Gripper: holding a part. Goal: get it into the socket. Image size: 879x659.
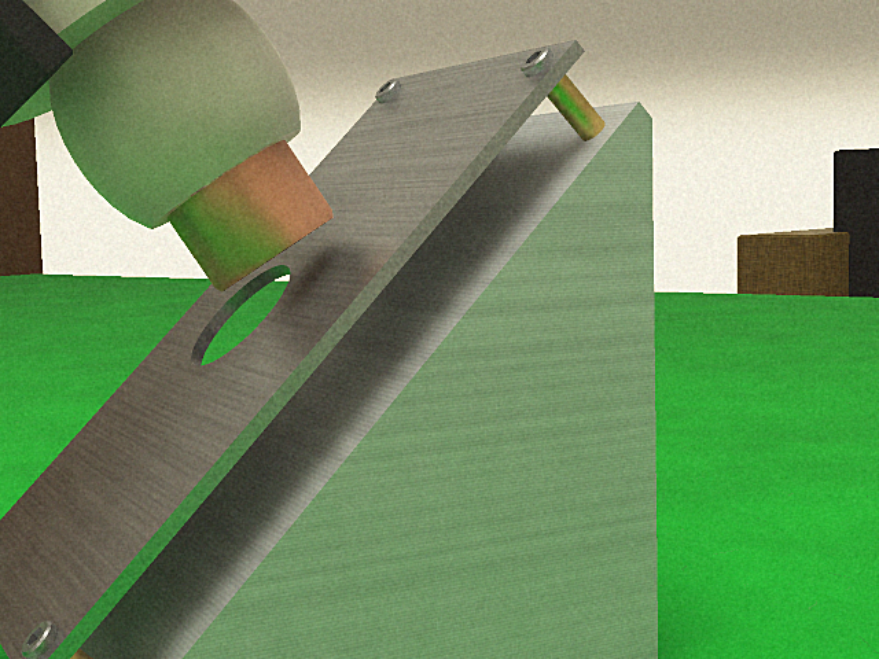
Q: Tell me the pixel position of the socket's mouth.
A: (240, 314)
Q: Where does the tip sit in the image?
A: (277, 254)
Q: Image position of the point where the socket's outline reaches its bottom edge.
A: (192, 362)
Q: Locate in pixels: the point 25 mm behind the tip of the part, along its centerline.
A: (196, 135)
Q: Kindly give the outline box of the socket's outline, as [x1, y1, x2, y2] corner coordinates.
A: [191, 265, 289, 365]
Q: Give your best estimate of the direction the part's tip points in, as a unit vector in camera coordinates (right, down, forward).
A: [0.55, 0.83, 0.11]
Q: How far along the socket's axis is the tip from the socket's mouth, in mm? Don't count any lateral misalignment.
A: 6 mm
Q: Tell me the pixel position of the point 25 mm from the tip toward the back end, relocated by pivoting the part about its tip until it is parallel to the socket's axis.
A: (176, 153)
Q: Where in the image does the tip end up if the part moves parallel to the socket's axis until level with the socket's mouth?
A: (301, 278)
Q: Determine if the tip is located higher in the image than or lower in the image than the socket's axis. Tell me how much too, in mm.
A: 12 mm higher
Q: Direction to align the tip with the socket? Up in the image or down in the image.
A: Down
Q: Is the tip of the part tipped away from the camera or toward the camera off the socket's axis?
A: Toward
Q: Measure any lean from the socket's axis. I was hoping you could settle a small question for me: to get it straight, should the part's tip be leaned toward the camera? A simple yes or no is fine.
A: No
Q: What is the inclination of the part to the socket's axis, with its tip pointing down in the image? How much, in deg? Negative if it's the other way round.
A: 11
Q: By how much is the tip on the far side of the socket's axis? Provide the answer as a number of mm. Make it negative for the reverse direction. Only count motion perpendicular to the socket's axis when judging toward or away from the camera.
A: -11
